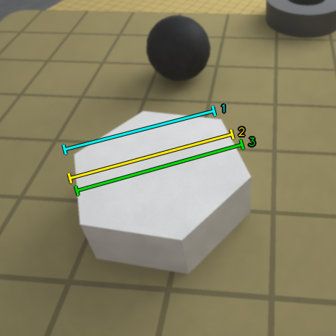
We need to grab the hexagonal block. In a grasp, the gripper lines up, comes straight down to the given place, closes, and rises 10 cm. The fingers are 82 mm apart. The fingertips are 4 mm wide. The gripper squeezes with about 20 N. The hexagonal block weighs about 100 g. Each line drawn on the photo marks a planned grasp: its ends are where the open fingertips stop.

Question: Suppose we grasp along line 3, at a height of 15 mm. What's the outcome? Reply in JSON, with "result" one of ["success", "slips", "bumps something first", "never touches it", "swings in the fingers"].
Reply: {"result": "success"}
